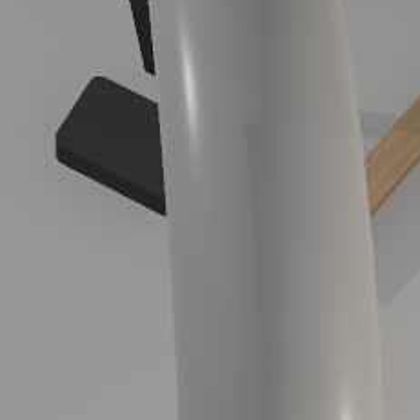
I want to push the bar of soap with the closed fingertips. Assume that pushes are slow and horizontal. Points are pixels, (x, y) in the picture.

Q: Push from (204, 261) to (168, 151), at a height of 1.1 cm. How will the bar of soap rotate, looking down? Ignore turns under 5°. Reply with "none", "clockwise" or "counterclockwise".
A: counterclockwise
